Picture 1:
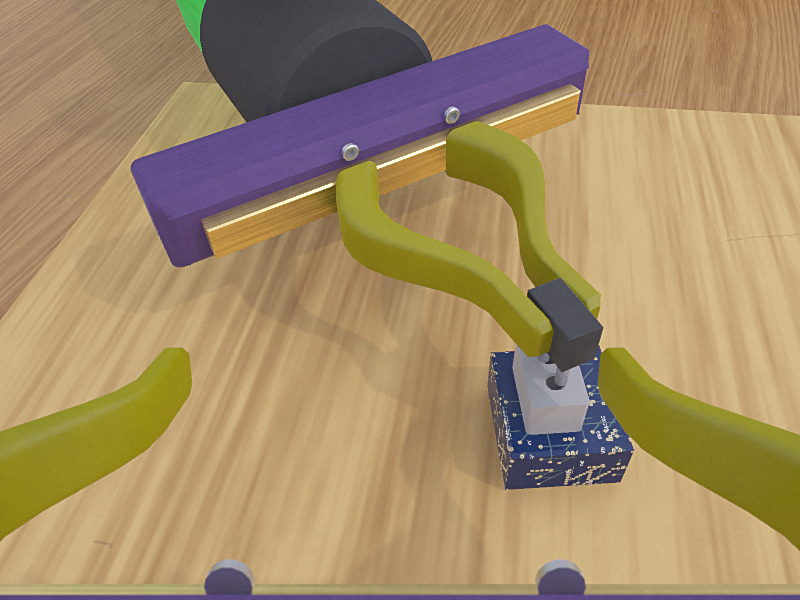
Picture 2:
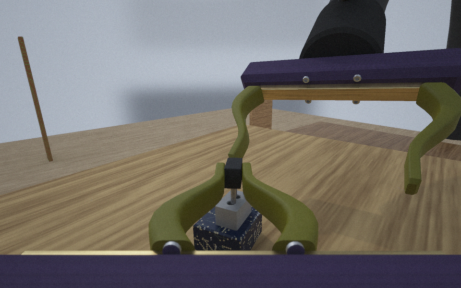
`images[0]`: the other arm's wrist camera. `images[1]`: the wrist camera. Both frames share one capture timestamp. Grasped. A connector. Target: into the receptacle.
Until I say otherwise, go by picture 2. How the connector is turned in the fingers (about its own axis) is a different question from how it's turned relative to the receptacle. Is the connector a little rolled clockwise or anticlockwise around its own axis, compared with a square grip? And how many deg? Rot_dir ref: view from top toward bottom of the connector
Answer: Clockwise, 5°
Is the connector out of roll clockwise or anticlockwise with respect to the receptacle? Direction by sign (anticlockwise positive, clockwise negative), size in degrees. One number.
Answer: 21
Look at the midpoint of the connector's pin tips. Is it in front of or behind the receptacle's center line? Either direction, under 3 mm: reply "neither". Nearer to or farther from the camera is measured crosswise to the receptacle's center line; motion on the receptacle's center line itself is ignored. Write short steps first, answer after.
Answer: Picture 2: bottom at [234, 199], receptacle at [234, 199]
Picture 1: bottom at [551, 369], receptacle at [551, 369]
Let g be the gap along the axis, d the offset away from picture 2's camera, and s the offset to the right in picture 2
s ≈ 0.1 mm
In picture 2 it looks 0.2 mm out along the axis: 0.86 g + 0.5 d = 0.2
In picture 1 it looks 0.0 mm out along the axis: 0.61 g - 0.53 d - 0.58 s = 0.0
Solving: g = 0.2 mm, d = 0.1 mm
Answer: neither
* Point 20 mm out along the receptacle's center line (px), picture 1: [562, 317]
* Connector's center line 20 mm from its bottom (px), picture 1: [562, 317]
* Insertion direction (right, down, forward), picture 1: [0.04, 0.68, 0.73]
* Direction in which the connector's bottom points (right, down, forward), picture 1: [0.05, 0.68, 0.73]
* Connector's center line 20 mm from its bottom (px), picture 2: [233, 168]
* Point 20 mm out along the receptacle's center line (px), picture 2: [233, 168]
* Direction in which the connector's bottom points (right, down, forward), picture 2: [0.01, 0.95, 0.30]
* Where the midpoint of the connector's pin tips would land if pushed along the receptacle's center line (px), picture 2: [234, 199]
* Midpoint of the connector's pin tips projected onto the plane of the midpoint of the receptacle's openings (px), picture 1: [551, 369]
